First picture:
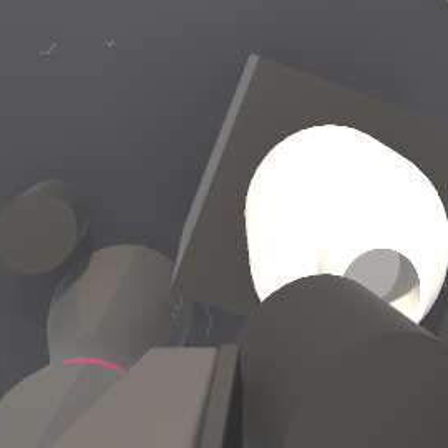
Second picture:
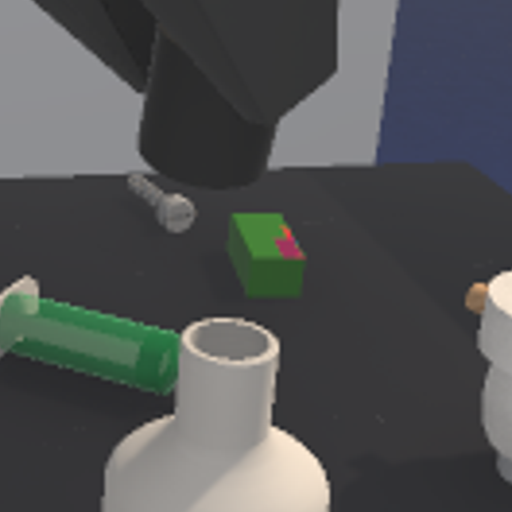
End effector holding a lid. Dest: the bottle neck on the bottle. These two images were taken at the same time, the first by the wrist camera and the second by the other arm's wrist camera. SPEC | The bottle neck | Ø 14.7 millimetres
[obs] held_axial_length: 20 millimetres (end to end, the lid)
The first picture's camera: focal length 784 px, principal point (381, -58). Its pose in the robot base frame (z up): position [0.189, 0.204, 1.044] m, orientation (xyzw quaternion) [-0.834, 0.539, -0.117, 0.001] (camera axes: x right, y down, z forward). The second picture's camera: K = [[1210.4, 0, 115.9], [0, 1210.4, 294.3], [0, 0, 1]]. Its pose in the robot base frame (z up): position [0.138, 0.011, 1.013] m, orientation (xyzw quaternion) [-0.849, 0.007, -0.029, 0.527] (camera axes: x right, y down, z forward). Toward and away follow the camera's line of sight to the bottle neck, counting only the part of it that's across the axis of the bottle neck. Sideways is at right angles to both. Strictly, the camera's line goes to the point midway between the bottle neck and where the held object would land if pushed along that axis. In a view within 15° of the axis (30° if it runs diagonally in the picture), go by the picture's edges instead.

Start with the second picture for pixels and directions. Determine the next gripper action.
Swing the lid's rear end 7.1° left and 10.9° to the far side, pivoting on its leading end. Move the lid 6.5 mm right and 10.5 mm to the near side. Then guide it straight on.
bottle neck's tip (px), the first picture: (380, 291)
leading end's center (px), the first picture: (313, 367)
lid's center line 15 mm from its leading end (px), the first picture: (367, 427)
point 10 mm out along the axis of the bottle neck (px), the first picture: (395, 315)
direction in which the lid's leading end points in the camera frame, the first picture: [-0.41, 0.12, 0.90]
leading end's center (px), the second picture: (201, 154)
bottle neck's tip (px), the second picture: (229, 340)
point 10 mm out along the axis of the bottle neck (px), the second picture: (235, 280)
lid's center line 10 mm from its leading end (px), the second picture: (214, 94)
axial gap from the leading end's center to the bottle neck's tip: 25.2 mm
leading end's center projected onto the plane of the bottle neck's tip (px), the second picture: (190, 305)
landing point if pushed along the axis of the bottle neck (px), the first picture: (293, 296)
